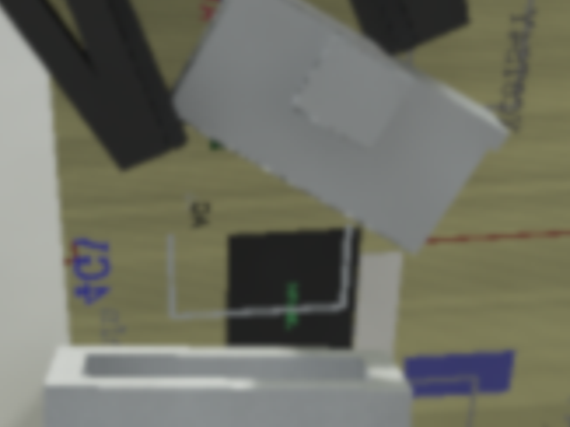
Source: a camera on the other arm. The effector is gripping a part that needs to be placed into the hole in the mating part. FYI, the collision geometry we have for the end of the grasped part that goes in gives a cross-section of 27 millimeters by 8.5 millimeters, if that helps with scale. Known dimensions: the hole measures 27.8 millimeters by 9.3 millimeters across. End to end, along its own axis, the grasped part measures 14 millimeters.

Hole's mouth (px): [224, 366]
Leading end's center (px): [289, 173]
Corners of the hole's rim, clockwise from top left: [86, 353], [360, 356], [374, 380], [79, 376]
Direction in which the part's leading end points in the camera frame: [-0.49, 0.81, 0.31]
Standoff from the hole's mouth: 19.0 mm
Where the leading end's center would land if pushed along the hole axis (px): [284, 367]
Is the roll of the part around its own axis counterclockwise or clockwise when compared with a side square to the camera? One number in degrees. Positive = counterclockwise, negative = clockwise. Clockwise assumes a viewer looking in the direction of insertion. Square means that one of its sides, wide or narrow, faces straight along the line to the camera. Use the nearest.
10
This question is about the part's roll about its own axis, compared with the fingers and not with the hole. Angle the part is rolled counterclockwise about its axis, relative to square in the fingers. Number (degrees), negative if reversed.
-10
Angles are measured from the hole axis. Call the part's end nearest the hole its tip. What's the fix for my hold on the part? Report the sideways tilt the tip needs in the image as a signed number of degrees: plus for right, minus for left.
30°
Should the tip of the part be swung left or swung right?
It should be swung right.
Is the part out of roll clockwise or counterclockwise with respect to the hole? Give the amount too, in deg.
Counterclockwise, 1°
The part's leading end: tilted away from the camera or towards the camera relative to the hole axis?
Away
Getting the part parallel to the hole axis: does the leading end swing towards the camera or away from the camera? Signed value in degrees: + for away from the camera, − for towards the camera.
-8
